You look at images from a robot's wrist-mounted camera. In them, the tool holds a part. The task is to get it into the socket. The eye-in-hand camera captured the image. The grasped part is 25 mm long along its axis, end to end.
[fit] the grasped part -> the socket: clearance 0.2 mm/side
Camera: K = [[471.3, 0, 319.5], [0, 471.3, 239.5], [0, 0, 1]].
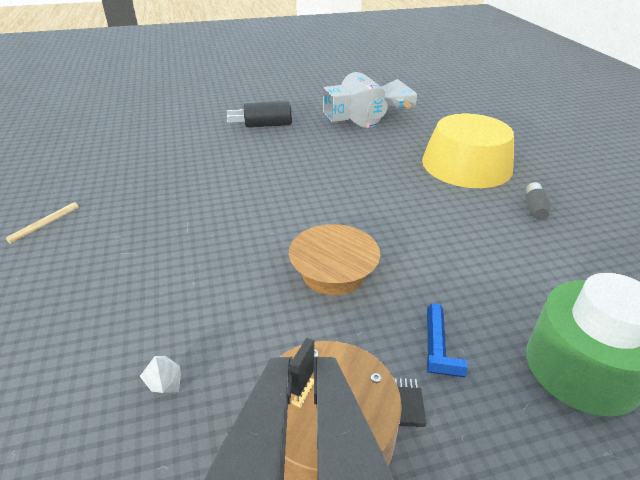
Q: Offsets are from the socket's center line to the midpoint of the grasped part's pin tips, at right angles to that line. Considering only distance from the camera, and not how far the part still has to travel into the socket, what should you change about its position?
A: Move it farther from the camera

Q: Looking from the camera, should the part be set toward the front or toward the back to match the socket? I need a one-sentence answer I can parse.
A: It should be set toward the back.

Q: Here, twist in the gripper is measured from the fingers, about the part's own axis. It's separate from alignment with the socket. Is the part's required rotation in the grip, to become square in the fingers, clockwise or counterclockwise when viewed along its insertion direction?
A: Counterclockwise

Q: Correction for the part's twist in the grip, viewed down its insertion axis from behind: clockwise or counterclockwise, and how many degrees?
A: Counterclockwise 26°

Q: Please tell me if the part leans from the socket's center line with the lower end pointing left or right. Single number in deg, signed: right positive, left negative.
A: 0

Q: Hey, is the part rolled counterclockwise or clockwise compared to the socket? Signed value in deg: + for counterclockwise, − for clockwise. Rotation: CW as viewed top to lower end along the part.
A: 0
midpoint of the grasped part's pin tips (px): (303, 390)
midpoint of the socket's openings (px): (303, 390)
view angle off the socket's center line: 34°
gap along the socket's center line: 9.4 mm
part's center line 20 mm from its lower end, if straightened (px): (302, 359)
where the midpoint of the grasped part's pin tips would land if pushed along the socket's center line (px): (303, 403)
